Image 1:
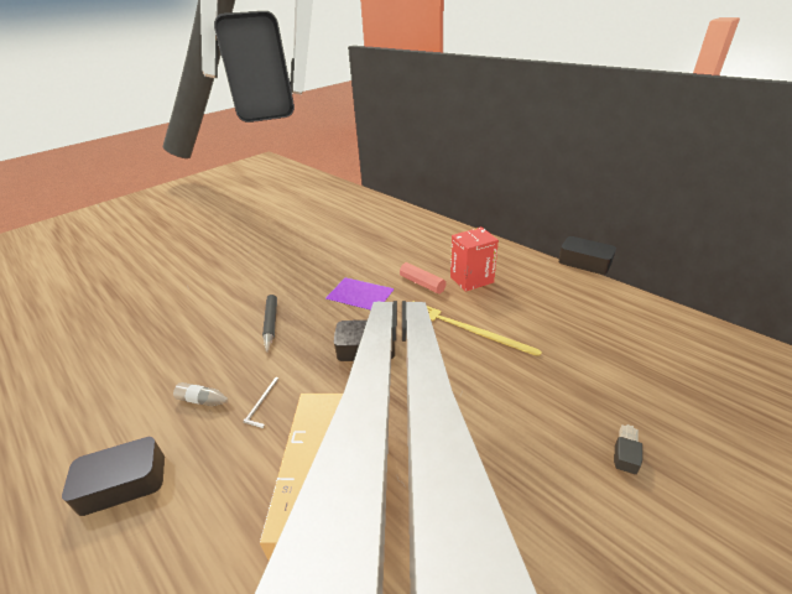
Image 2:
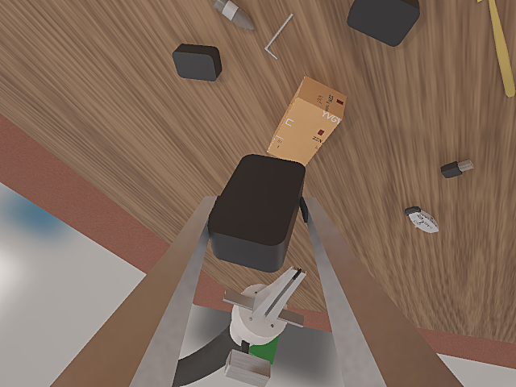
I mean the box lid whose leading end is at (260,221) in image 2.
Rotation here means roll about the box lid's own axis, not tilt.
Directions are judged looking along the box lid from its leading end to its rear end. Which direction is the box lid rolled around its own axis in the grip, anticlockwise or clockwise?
anticlockwise
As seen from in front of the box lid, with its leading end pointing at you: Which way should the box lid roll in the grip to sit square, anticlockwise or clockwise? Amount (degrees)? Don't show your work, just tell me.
17 degrees clockwise
